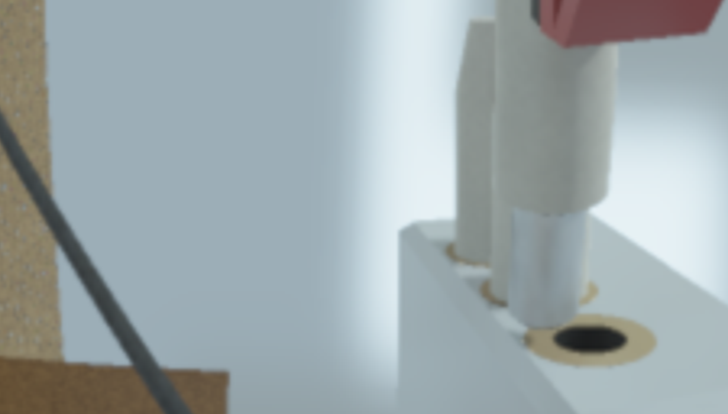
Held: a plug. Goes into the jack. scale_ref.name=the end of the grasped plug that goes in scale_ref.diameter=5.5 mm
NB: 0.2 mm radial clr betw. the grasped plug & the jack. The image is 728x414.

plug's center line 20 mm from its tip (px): (555, 68)
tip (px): (542, 316)
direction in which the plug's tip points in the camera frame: [0.07, 0.95, 0.29]

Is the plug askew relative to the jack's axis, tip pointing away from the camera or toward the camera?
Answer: away

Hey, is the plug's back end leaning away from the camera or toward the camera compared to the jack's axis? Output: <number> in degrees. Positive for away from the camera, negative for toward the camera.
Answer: -11
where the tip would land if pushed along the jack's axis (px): (541, 336)

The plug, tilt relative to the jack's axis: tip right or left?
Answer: left

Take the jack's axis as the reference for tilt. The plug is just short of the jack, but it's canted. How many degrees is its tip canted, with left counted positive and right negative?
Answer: +2°
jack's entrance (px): (590, 339)
